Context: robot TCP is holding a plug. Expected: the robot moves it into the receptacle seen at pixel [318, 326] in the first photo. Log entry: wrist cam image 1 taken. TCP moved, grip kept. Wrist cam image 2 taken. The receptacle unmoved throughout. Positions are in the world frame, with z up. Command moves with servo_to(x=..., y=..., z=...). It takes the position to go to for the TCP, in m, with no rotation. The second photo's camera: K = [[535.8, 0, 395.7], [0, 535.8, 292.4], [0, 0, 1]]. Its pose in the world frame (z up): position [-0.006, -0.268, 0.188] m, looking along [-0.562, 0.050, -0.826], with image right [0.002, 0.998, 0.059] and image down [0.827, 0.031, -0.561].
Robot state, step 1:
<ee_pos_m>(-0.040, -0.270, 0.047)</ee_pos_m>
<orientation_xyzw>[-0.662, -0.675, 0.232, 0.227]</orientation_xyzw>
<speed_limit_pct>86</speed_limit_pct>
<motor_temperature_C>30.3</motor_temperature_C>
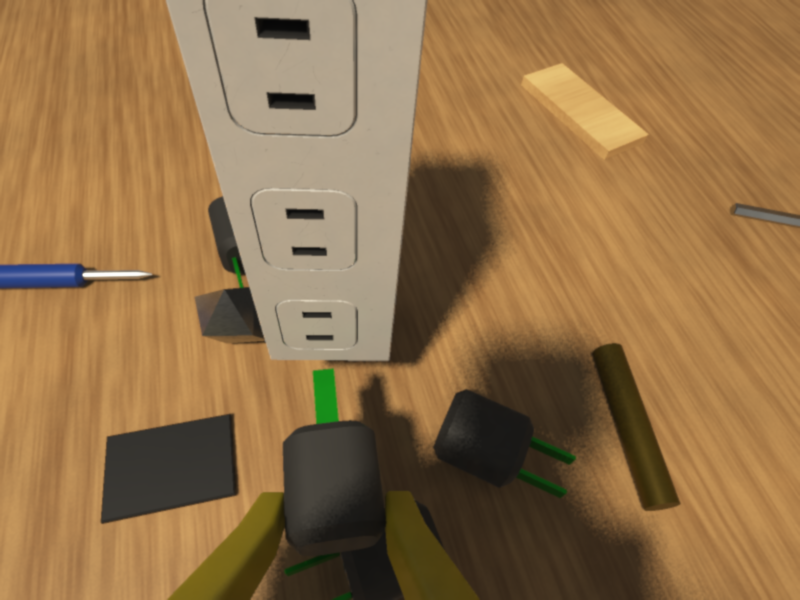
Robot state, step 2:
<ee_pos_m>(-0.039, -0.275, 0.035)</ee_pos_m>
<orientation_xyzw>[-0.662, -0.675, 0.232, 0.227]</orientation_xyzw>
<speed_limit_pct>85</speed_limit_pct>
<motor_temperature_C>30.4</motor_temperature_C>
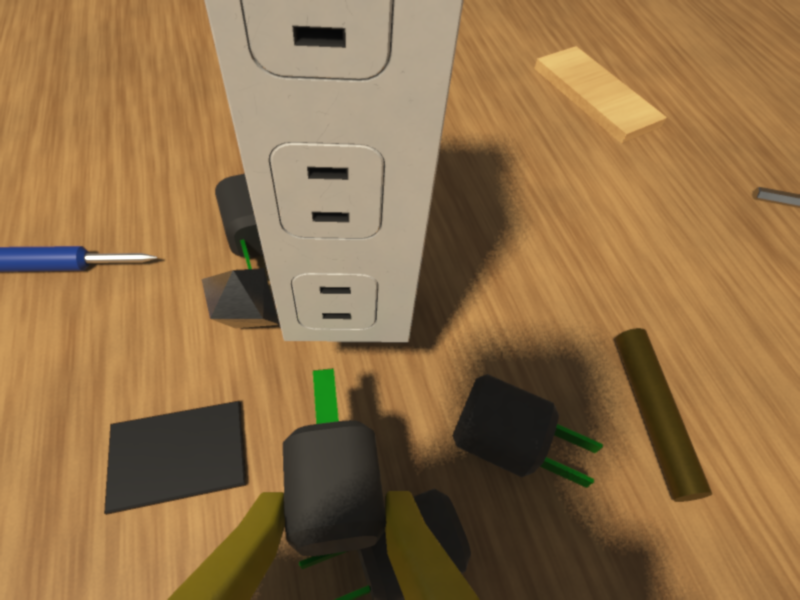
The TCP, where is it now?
(-0.039, -0.275, 0.035)
